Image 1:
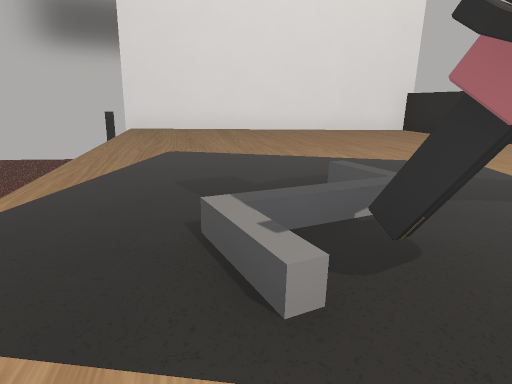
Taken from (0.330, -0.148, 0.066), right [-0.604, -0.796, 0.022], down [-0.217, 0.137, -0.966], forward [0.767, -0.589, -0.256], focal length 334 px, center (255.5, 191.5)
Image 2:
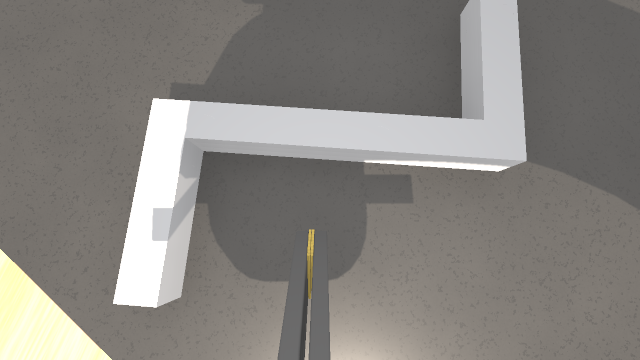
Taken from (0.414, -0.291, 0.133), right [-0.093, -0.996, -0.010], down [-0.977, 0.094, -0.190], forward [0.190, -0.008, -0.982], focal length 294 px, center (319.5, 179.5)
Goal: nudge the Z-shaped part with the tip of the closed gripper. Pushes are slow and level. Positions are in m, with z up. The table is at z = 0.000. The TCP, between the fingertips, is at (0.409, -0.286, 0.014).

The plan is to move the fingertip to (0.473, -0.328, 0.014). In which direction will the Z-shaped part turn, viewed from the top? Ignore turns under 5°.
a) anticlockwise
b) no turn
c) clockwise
a
